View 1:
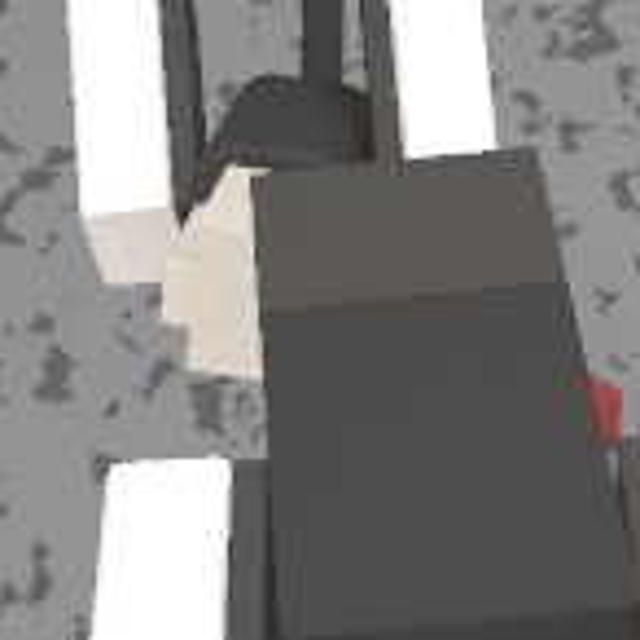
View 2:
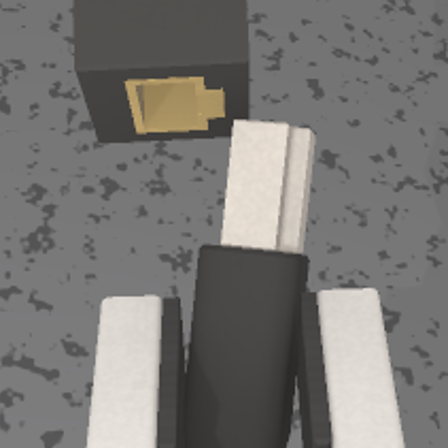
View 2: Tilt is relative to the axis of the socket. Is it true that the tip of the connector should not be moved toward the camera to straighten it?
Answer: Yes
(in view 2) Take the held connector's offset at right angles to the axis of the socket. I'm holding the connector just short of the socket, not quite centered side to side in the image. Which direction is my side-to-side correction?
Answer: Leftward.
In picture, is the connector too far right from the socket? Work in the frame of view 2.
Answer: Yes
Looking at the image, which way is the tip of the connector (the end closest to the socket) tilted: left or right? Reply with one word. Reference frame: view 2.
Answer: right
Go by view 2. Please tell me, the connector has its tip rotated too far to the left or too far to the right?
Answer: Too far to the right.
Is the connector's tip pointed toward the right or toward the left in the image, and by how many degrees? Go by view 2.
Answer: Toward the right, 8.5°
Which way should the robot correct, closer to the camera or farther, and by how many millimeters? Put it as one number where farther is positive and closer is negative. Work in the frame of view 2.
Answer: -2 mm
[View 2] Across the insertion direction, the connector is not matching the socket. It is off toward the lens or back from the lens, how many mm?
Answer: Back from the lens, 2 mm.
